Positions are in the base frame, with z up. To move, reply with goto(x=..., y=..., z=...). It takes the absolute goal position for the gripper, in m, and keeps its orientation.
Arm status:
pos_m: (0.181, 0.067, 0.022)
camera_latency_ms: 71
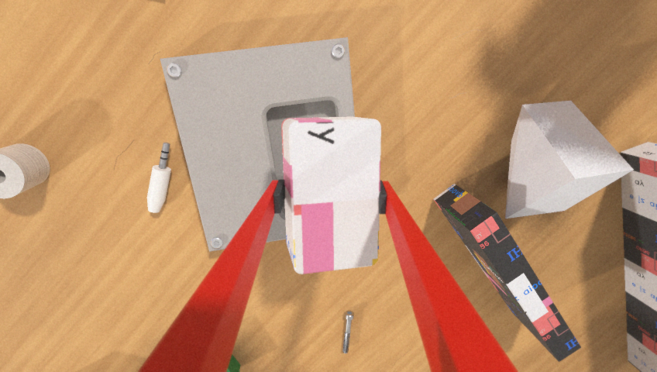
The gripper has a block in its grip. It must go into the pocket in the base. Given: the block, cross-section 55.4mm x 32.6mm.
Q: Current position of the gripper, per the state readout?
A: (0.181, 0.067, 0.022)
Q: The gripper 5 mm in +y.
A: goto(x=0.181, y=0.072, z=0.022)
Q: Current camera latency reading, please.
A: 71 ms
